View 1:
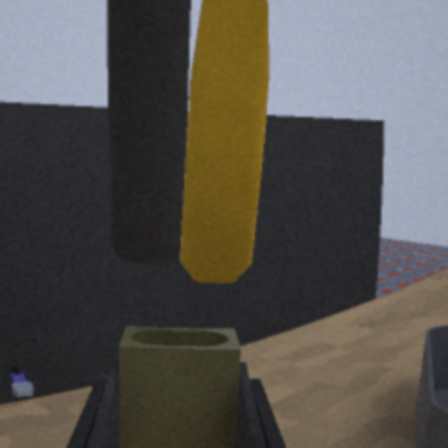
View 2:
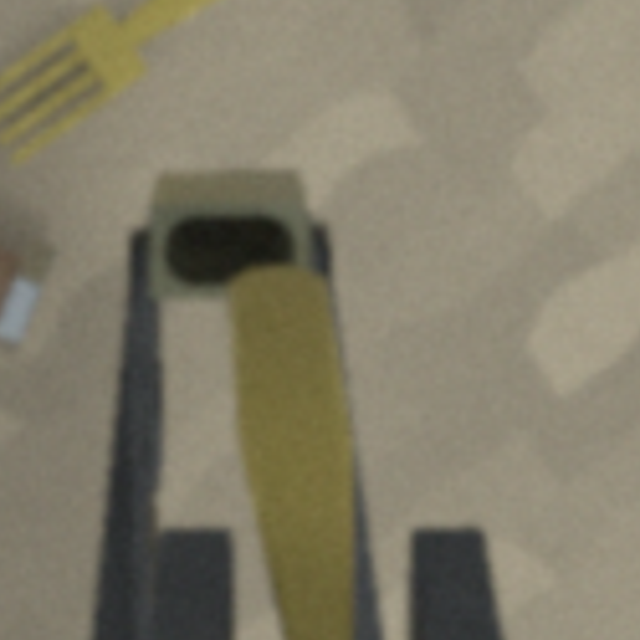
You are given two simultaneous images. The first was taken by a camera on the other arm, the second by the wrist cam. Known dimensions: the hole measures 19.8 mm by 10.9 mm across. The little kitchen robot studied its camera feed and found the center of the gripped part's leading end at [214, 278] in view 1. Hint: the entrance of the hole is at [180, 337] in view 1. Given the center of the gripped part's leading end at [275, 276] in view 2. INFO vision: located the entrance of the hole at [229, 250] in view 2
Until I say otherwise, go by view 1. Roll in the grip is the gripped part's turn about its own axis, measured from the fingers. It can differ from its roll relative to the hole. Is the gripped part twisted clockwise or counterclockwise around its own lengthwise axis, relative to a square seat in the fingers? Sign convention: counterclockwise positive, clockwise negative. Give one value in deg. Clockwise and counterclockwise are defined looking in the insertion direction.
0
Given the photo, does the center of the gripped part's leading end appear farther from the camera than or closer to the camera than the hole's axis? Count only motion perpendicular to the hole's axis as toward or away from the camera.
Closer
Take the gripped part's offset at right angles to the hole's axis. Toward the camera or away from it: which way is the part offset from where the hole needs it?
Toward
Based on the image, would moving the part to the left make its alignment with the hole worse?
No
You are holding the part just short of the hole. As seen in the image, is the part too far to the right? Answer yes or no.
Yes
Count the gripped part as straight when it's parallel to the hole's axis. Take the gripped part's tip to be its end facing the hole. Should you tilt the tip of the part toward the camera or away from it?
toward
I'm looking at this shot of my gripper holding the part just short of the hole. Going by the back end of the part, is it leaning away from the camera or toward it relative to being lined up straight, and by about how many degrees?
Toward the camera, 19°
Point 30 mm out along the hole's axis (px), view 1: [184, 192]
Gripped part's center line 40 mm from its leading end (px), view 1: [230, 78]
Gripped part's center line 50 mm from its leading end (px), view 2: [300, 488]
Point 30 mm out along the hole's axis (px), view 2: [229, 289]
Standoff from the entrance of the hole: 13 mm
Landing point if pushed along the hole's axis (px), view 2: [273, 260]
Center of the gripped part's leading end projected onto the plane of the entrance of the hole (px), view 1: [212, 340]
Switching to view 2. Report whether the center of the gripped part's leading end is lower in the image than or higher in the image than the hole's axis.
Lower
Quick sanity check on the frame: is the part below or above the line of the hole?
Below
